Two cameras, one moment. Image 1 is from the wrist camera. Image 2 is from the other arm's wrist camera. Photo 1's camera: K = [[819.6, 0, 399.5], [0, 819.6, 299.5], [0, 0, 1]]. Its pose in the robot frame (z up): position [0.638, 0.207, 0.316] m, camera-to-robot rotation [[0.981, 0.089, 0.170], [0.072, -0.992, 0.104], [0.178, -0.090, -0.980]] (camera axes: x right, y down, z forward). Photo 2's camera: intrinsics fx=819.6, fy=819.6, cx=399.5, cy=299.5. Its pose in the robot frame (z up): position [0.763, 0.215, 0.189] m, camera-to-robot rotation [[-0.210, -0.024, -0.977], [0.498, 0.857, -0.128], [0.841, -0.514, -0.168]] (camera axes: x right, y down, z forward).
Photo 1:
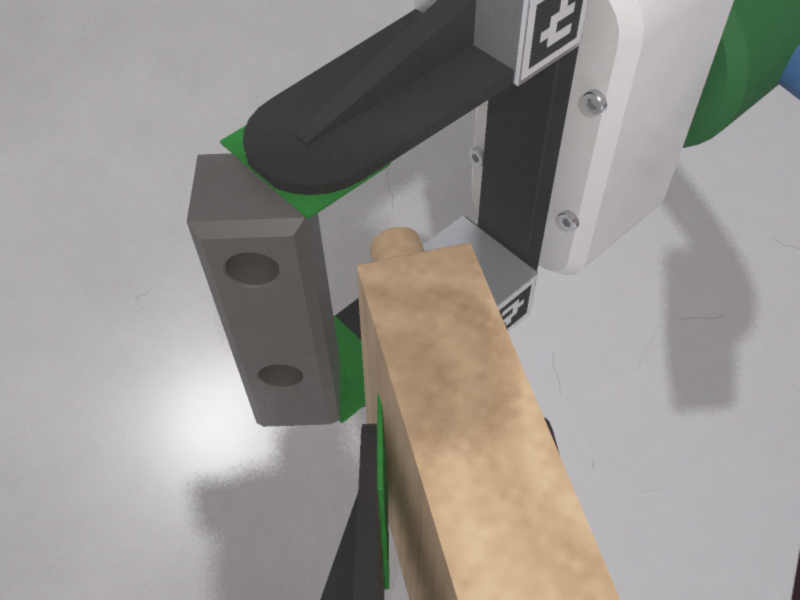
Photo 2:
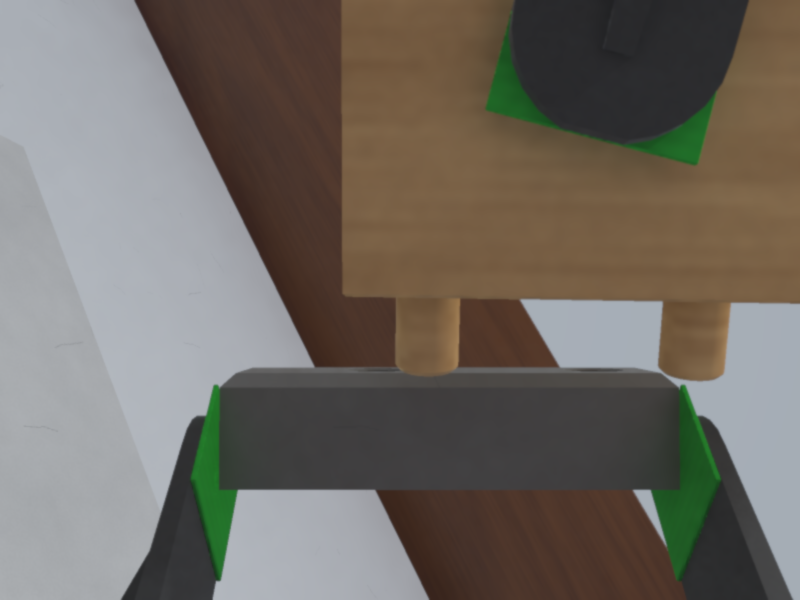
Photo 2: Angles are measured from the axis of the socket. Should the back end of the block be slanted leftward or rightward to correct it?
It should be slanted leftward.

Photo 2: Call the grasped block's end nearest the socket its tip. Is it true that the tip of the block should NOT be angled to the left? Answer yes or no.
yes

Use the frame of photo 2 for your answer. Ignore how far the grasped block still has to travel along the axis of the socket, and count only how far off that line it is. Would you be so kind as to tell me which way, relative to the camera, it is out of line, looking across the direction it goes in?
Toward the camera

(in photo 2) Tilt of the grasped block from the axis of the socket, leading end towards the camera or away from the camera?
Away

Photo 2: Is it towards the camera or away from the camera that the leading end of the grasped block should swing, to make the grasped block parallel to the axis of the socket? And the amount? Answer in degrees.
13.1 deg towards

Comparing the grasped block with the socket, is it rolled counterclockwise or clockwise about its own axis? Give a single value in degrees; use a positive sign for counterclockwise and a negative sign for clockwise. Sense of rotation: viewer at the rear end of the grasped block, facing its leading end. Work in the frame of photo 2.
-1.4

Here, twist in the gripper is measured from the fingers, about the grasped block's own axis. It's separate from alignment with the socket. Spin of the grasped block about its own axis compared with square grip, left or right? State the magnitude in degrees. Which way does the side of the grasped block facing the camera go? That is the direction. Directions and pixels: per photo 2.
1.3 deg left

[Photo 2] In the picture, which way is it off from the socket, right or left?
right
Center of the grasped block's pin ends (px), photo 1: (394, 307)
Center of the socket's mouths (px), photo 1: (267, 328)
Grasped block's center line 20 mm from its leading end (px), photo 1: (427, 410)
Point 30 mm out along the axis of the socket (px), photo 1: (254, 494)
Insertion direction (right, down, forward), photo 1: [-0.03, -0.81, 0.59]
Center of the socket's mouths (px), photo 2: (485, 369)
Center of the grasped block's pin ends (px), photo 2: (558, 370)
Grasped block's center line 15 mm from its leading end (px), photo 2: (564, 250)
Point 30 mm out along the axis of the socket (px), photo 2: (484, 170)
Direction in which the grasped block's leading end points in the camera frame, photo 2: [-0.01, 0.98, 0.21]
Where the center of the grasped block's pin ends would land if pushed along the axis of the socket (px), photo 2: (558, 380)
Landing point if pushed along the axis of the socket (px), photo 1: (393, 301)
